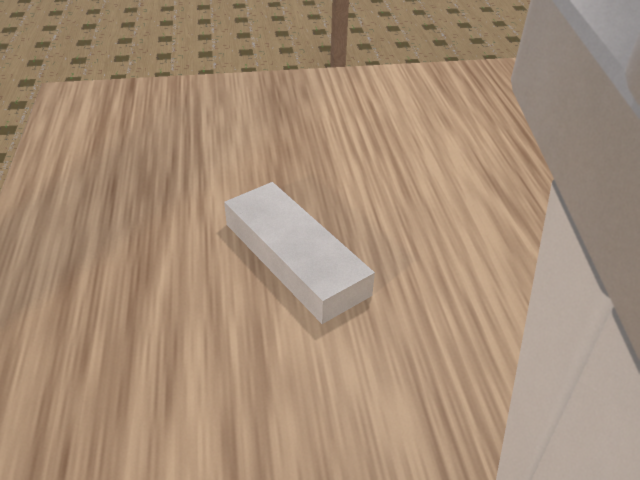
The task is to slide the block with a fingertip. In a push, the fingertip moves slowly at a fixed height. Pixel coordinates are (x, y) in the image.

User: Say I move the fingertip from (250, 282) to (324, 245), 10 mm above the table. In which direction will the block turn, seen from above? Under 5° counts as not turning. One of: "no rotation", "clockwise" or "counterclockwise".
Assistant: counterclockwise
